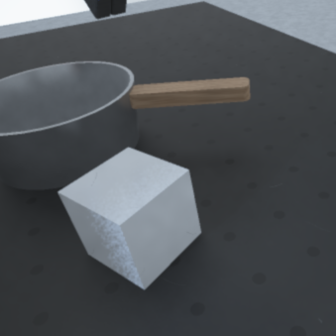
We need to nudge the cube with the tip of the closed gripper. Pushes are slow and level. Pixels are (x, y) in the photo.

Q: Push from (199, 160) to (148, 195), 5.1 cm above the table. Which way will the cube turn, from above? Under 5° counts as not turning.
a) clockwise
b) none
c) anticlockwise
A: a
